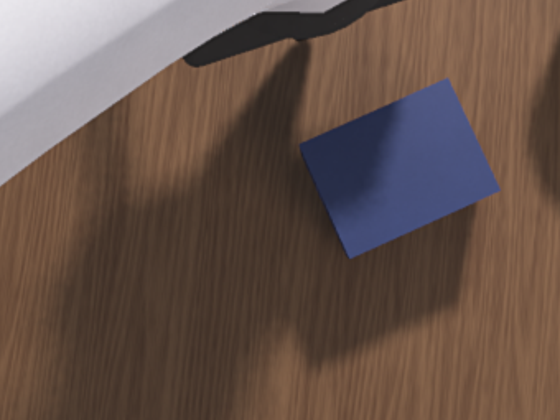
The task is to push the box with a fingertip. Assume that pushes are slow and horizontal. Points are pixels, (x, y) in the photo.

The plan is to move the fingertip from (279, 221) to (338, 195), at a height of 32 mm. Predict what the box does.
It slides along with almost no turn.
